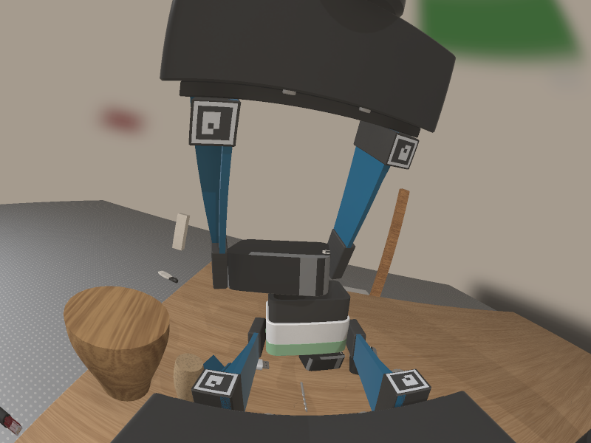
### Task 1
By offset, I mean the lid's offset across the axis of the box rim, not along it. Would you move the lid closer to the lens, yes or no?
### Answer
No

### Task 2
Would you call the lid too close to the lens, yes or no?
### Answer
Yes

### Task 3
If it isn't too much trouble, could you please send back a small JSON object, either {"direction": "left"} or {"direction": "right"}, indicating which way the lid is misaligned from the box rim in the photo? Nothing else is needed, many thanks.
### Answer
{"direction": "left"}

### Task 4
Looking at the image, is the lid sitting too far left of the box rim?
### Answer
Yes

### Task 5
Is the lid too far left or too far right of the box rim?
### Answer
left

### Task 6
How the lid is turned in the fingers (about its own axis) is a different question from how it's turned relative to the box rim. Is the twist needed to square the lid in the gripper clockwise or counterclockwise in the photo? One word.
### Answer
counterclockwise

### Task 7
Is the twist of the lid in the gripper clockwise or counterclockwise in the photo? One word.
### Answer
clockwise

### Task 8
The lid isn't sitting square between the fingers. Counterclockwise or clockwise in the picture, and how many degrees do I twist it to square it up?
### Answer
Counterclockwise, 26°

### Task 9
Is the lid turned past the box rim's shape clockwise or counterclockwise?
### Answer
clockwise
